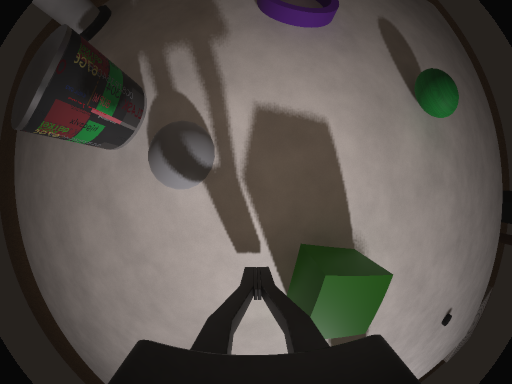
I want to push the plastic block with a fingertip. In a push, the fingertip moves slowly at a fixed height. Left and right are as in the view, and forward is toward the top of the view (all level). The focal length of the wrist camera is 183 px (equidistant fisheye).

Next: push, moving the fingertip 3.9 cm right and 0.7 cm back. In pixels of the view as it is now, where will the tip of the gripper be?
(303, 276)

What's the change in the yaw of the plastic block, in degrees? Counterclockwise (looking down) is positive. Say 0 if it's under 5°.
0

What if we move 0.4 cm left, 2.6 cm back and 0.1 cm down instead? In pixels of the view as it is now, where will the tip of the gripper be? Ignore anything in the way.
(252, 296)
